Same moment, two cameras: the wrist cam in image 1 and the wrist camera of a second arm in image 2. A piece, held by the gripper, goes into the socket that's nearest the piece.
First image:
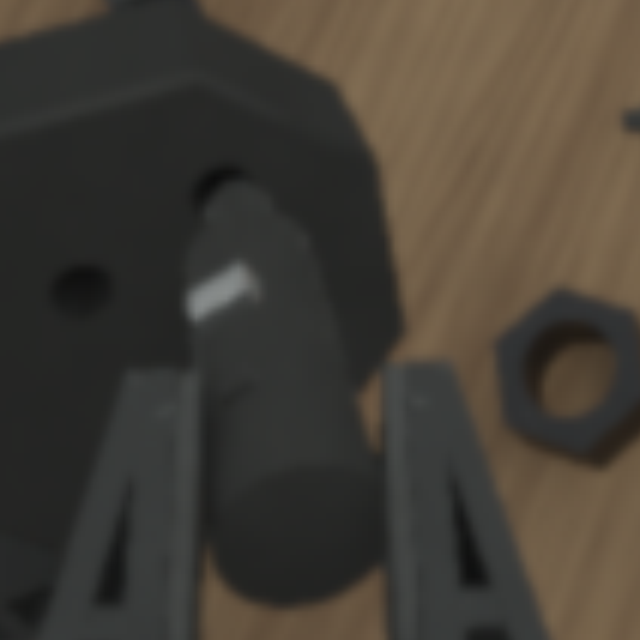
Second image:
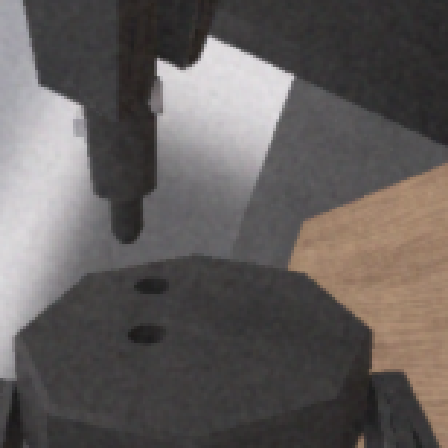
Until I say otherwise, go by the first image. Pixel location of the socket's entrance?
[222, 194]

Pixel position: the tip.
[234, 193]

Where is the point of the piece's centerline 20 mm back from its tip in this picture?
[263, 339]

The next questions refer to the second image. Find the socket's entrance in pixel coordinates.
[152, 285]

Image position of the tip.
[127, 240]

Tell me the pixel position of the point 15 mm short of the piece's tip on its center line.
[122, 157]

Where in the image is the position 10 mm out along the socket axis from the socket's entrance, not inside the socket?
[151, 230]

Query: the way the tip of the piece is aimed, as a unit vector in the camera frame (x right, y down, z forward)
[-0.01, 0.92, 0.39]

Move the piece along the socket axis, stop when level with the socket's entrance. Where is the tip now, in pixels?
[128, 280]

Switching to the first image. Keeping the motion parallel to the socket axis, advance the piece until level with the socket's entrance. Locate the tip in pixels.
[218, 151]

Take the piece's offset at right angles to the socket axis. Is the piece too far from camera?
No

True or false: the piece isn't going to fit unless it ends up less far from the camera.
False

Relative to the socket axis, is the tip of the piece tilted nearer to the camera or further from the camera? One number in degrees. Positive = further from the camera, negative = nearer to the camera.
0
